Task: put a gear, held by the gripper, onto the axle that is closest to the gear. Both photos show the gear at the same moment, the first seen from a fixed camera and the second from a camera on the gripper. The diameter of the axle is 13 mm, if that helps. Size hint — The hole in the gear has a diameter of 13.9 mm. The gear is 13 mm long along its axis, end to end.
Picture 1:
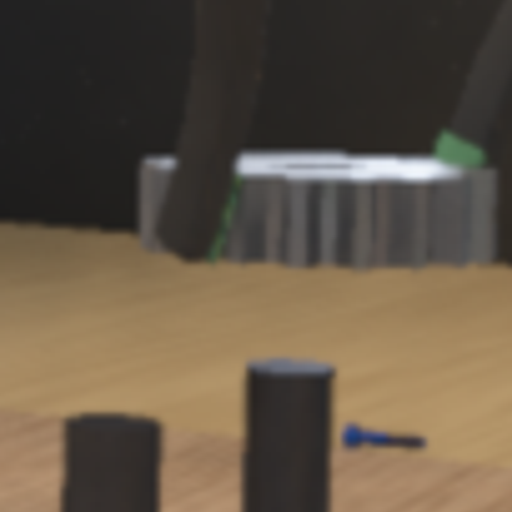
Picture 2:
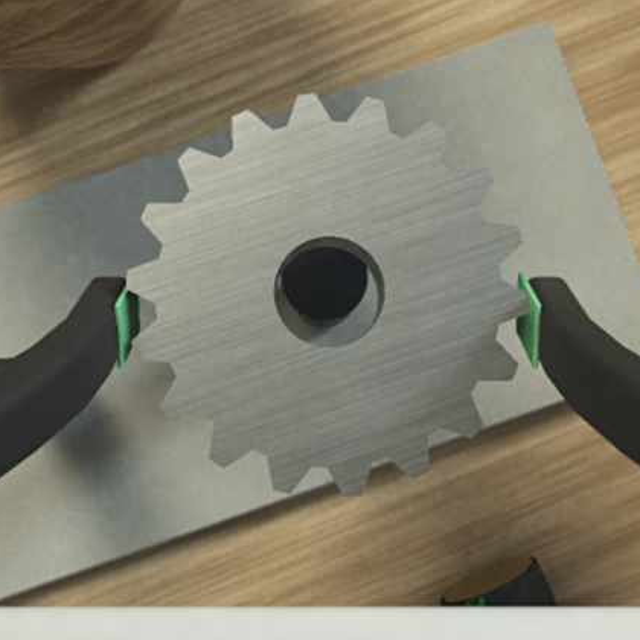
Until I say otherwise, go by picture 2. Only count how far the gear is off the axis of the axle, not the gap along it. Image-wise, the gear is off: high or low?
Low
